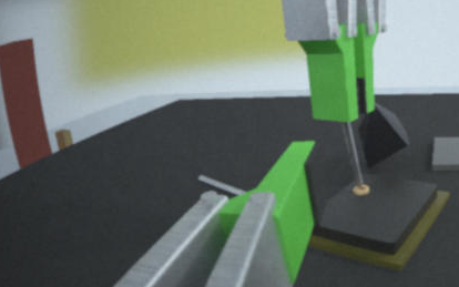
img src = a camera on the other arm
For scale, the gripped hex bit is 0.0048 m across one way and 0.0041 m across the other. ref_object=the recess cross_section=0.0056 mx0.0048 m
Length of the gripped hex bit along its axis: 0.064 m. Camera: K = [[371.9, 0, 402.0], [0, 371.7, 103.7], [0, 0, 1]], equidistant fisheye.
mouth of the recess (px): [361, 188]
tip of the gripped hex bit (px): [359, 185]
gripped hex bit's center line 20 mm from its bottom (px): [353, 159]
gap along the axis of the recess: 1.9 mm
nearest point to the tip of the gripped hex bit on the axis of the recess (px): [361, 185]
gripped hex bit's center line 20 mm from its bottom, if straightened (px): [357, 155]
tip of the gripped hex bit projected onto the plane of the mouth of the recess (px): [359, 187]

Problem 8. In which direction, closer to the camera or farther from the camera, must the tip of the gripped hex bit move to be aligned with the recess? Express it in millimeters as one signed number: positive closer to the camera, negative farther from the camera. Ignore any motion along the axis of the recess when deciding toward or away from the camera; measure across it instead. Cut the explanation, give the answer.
0.6

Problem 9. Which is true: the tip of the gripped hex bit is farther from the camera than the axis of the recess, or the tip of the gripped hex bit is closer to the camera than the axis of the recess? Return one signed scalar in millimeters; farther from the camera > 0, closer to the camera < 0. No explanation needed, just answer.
0.6

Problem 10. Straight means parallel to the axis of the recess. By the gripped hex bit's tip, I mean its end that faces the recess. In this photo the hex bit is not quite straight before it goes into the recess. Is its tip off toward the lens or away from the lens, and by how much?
Away from the lens, 13°

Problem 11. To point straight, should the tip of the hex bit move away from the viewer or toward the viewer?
toward

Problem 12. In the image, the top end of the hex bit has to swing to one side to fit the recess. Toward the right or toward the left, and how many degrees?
Toward the right, 6°

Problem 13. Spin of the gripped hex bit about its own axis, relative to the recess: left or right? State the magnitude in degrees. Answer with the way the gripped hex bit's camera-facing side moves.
Unclear from this view: somewhere between 34 deg left and 34 deg right. A closer look or another angle would help.
